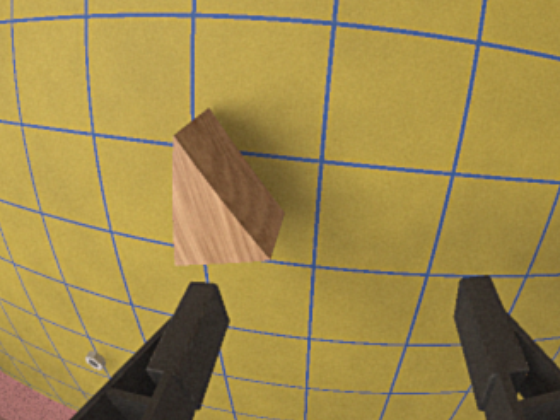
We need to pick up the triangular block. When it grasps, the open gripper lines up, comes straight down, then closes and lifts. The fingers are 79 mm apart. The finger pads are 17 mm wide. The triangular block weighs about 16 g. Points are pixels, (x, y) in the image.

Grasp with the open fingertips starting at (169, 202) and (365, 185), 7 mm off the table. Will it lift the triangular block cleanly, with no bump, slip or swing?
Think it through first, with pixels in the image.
Way in: clear.
The fingers overlap it by 23 mm from their tips.
Width at the pads: 34 mm
Once gripped, the pads press on it head-on.
Weight: about 16 g
Center of mass: (218, 202), 3 mm horizontally from the middle of where it's gripped
The pads can hold that.
Answer: Yes
